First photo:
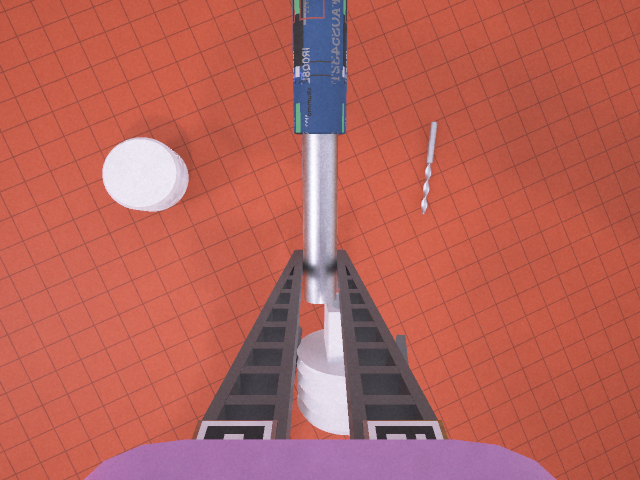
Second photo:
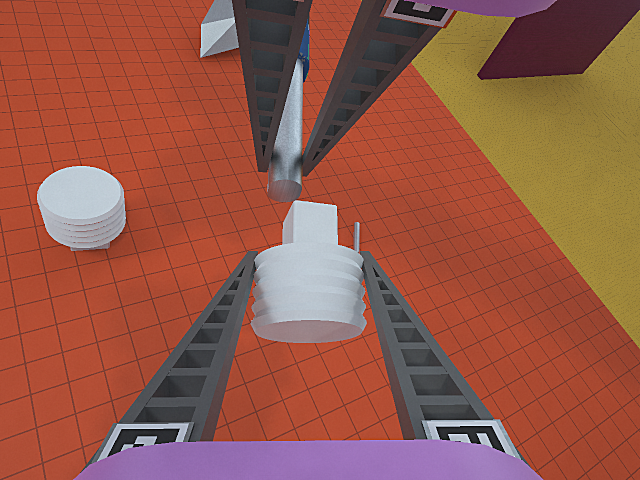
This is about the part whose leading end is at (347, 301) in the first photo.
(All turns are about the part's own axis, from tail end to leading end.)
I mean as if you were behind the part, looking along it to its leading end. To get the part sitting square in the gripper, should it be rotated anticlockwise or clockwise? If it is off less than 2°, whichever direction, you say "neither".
Anticlockwise
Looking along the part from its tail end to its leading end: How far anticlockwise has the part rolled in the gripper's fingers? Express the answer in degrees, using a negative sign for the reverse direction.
-14.6
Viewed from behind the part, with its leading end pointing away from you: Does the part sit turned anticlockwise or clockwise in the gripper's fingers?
Clockwise
